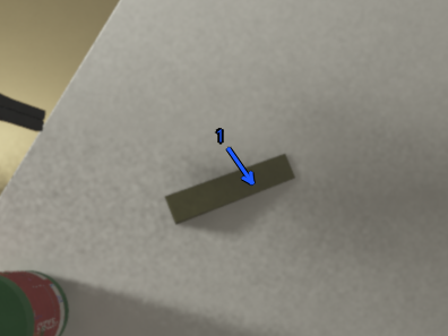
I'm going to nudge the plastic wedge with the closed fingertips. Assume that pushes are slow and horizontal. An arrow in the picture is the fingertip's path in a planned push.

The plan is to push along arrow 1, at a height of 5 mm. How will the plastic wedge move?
It slides, and turns clockwise by about 20° (seen from above).
